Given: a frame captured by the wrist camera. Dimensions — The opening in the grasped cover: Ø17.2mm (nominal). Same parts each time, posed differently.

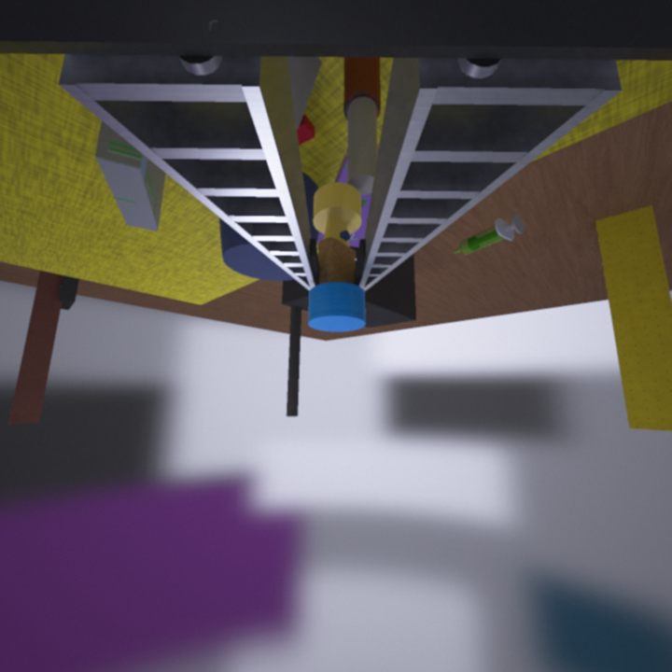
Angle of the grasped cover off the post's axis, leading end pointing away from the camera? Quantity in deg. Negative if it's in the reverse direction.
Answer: +3.4

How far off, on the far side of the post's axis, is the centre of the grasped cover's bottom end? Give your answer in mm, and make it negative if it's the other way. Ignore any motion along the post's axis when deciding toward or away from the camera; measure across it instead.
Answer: +3.0
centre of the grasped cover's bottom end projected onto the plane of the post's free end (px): (337, 189)
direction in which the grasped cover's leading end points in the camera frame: [0.01, -0.97, 0.24]

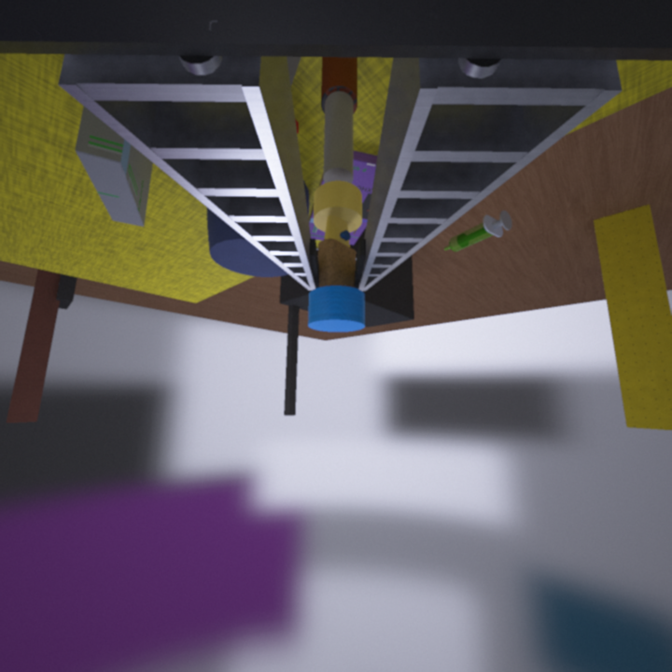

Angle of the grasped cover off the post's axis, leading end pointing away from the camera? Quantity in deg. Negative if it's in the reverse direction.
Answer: 0.0

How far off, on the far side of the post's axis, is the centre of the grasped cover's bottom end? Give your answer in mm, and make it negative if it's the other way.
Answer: 0.0
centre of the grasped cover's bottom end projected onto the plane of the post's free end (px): (338, 178)
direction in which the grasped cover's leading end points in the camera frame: [0.01, -0.98, 0.18]

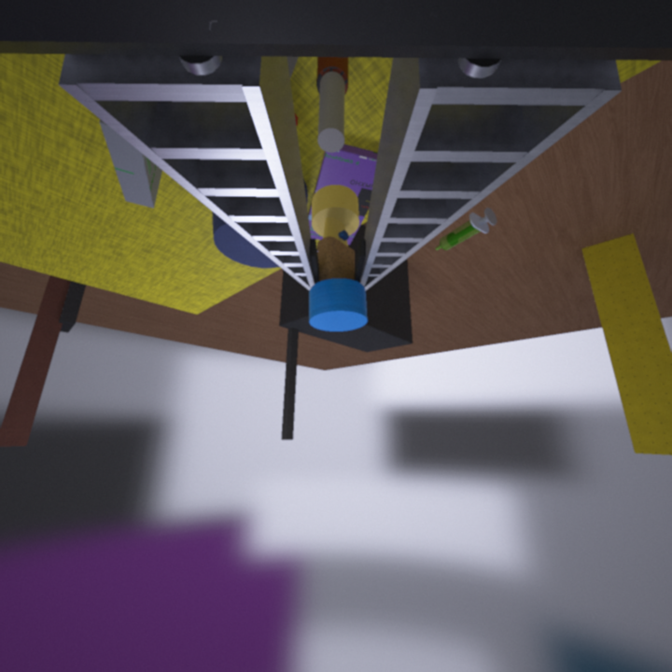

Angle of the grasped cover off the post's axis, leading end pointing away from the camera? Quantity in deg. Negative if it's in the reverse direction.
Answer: +1.2

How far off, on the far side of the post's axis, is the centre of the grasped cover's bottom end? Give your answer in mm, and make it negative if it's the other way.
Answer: -3.1
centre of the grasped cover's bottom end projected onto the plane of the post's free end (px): (336, 136)
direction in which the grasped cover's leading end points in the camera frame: [-0.02, -0.95, 0.31]

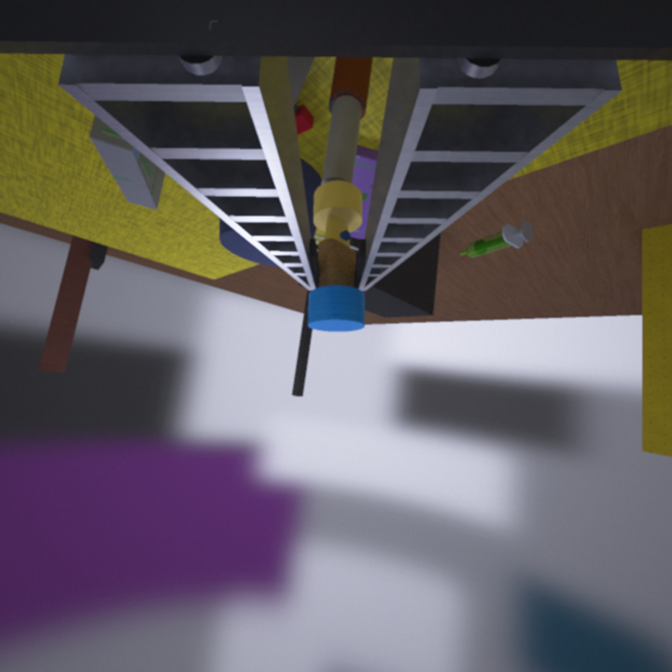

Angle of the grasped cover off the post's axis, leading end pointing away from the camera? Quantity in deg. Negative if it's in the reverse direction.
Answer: +3.8
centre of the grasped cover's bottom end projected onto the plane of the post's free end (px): (339, 187)
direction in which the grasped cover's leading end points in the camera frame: [0.01, -0.98, 0.18]

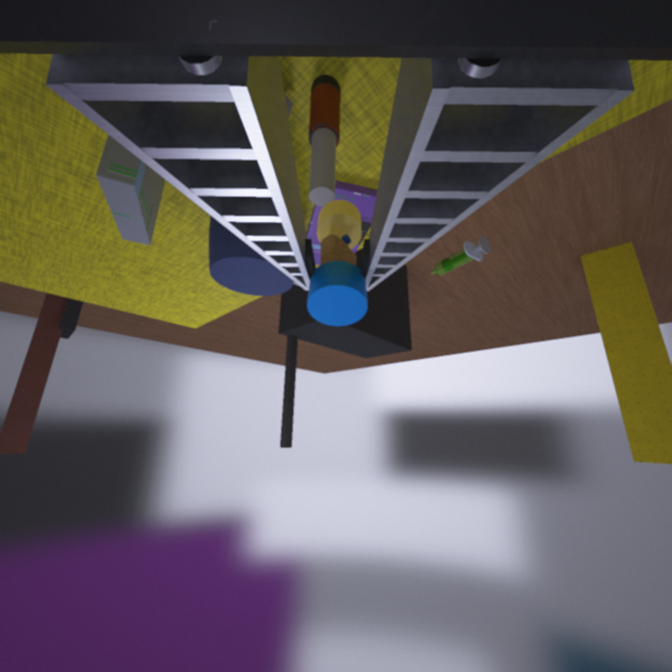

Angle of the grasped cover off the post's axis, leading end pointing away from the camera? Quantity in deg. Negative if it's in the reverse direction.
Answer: +19.4

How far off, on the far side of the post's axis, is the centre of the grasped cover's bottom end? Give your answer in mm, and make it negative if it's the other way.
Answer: -1.6
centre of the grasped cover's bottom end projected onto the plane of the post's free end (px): (339, 195)
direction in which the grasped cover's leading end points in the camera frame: [0.02, -0.80, 0.59]

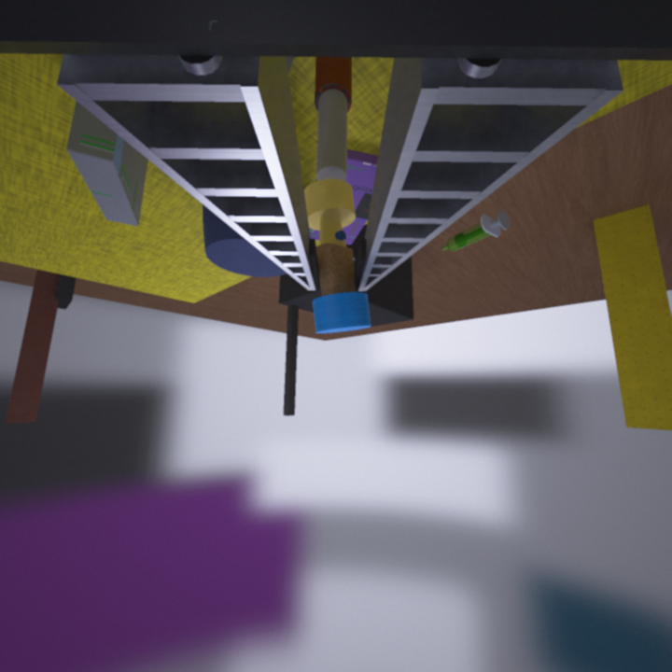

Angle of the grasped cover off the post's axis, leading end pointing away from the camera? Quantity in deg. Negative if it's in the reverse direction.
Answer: -7.6

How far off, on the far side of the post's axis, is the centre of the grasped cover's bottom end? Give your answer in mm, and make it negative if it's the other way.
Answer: -4.5
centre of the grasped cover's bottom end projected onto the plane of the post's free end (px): (327, 171)
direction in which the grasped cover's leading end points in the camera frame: [-0.12, -0.99, 0.05]

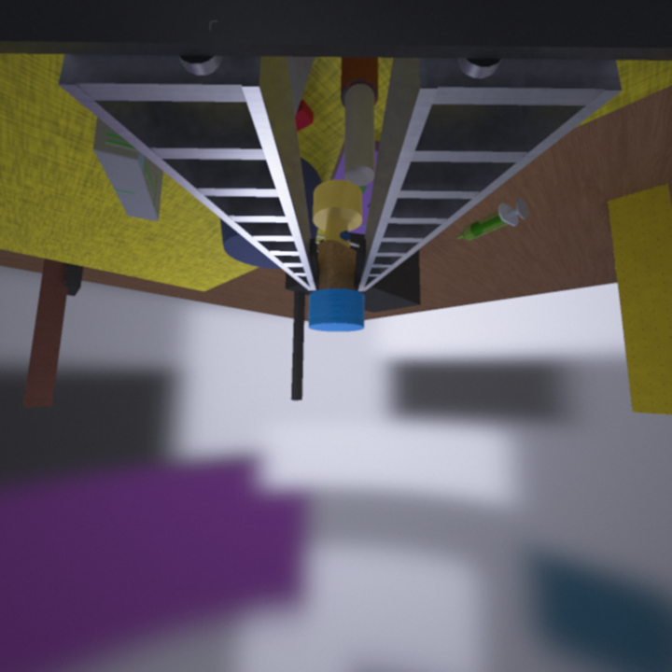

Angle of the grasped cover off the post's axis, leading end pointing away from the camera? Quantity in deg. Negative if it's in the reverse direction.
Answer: 0.0

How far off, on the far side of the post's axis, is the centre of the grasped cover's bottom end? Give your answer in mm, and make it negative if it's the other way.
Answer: -1.3
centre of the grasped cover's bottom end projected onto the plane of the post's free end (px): (338, 175)
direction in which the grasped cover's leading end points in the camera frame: [0.01, -0.99, 0.13]

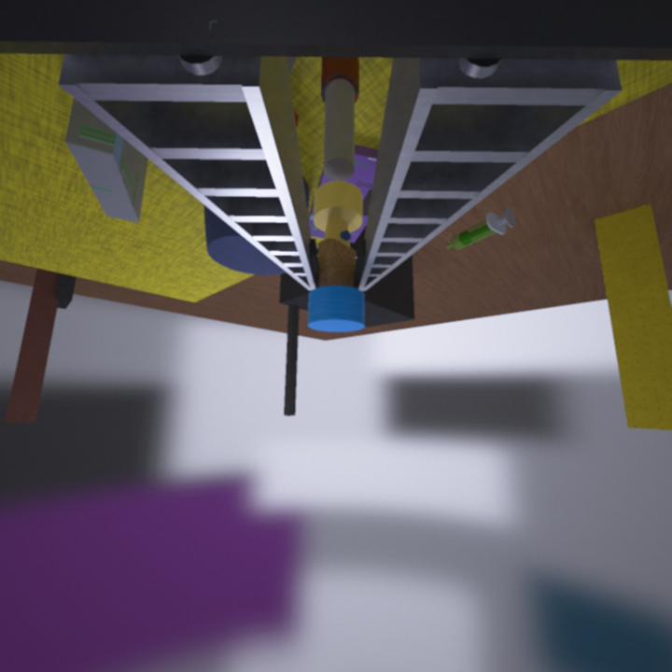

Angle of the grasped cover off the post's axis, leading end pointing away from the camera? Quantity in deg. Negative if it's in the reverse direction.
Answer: 0.0

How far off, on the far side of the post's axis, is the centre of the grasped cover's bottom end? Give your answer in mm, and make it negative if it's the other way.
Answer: +6.7
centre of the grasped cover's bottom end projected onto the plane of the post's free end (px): (338, 179)
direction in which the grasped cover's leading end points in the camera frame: [0.02, -0.98, 0.18]
